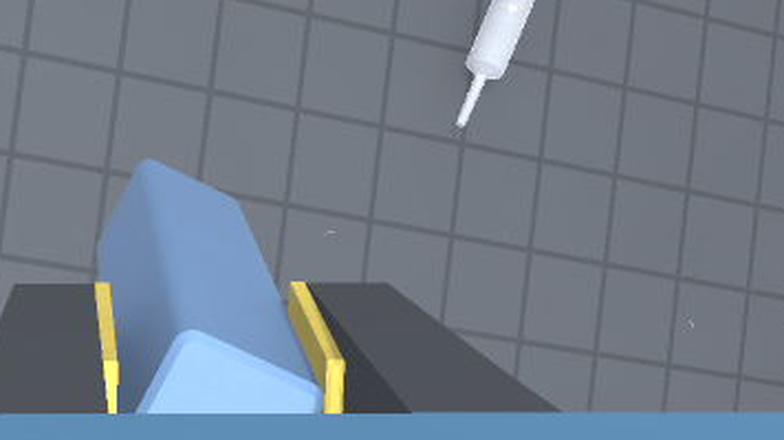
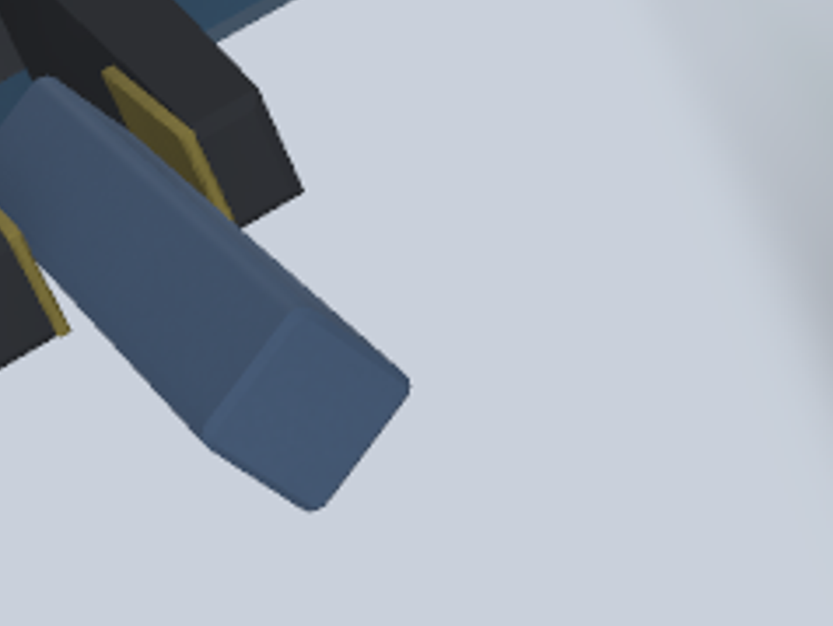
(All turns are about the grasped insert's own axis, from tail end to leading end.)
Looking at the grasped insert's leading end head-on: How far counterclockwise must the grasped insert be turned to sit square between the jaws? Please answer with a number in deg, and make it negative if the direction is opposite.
-26
